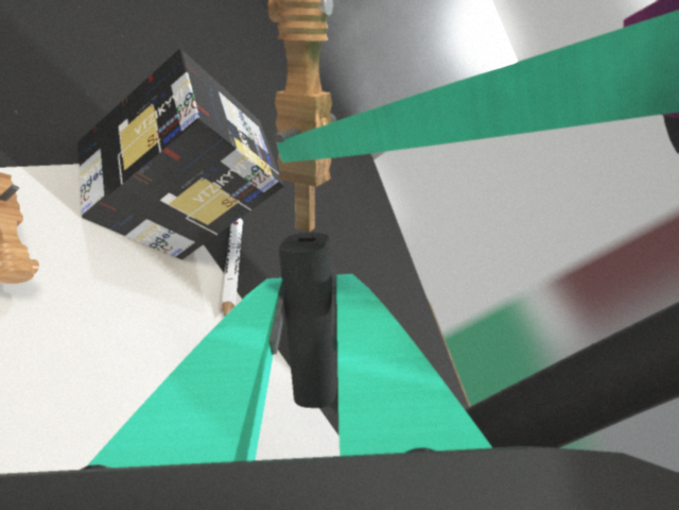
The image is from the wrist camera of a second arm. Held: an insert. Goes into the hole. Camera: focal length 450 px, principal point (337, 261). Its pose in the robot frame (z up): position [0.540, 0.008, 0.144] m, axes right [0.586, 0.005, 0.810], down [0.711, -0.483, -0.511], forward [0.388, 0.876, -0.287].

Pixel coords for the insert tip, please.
(305, 228)
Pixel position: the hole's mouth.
(306, 239)
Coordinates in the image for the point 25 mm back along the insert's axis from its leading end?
(303, 131)
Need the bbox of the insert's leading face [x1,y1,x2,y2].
[294, 224, 315, 232]
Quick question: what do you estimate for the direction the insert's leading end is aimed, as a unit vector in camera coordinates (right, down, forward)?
[-0.02, 0.88, 0.48]
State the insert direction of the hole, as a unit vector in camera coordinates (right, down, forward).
[0.05, 0.94, 0.34]
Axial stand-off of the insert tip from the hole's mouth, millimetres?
3.3 mm
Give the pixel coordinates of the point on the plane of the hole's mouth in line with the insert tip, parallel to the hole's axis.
(305, 240)
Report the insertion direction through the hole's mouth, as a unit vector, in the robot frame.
[0.83, -0.15, -0.54]
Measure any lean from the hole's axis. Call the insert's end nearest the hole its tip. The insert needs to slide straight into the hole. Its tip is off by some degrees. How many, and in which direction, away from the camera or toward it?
9 degrees, away from the camera.
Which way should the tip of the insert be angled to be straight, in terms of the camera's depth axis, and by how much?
Toward the camera, 9°
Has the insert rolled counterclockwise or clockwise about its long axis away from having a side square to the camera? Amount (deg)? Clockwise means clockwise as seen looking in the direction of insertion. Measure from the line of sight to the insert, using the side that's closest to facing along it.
Unclear from this view: probably between 37 degrees clockwise and 7 degrees clockwise. I'd look again from closer, or from another side.
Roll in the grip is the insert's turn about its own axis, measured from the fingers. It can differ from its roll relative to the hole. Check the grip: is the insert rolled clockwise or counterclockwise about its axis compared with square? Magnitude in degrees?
Hard to tell from this view: probably between 21 degrees clockwise and 9 degrees counterclockwise. I'd look again from closer, or from another side.
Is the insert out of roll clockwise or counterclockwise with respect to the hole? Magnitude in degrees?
Hard to tell from this view: somewhere between 24 degrees clockwise and 6 degrees counterclockwise. A closer look or another angle would help.
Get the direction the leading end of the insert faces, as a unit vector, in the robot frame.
[0.80, 0.00, -0.61]
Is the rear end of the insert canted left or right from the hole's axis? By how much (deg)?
3 degrees right
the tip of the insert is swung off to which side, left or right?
left
